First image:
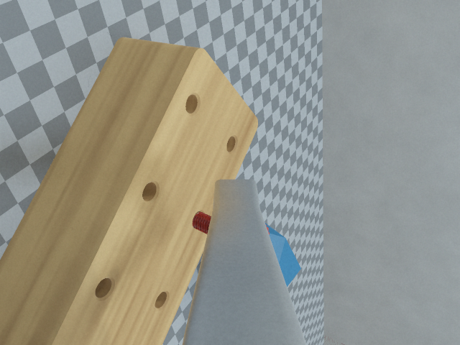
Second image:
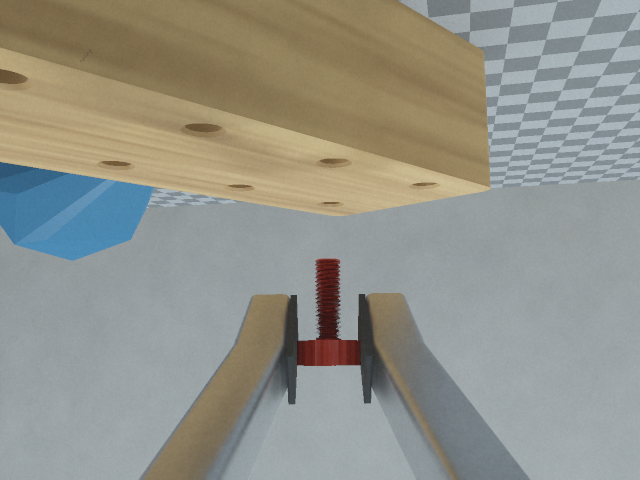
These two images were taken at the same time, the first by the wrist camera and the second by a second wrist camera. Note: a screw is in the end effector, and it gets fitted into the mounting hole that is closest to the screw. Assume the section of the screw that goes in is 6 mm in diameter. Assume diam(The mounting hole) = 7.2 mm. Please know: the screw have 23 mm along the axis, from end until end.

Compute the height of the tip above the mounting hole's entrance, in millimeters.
23.3 mm
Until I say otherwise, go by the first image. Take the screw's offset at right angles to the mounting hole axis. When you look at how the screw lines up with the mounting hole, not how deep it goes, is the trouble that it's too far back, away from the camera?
No
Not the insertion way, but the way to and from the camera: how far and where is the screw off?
0.8 mm too close to the camera
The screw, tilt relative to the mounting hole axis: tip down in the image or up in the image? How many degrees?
up, 2 degrees
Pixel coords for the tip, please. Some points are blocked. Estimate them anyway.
(197, 220)
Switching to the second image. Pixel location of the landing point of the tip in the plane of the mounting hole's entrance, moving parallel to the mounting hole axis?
(326, 160)
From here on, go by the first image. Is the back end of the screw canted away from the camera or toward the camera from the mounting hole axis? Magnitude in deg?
toward, 2 degrees
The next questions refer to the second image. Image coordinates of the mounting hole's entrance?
(333, 163)
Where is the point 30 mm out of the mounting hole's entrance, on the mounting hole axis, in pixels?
(335, 290)
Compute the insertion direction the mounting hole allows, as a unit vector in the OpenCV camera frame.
[-0.01, -0.99, 0.13]
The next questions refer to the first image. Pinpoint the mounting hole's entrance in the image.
(151, 192)
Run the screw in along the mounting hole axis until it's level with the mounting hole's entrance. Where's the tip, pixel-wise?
(146, 199)
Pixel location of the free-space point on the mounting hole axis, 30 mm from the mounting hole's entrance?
(218, 218)
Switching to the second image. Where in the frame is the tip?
(327, 260)
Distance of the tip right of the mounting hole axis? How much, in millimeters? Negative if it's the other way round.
-1.7
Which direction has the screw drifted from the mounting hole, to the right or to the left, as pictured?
It has drifted to the left.
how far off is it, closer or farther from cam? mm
closer, 2.5 mm
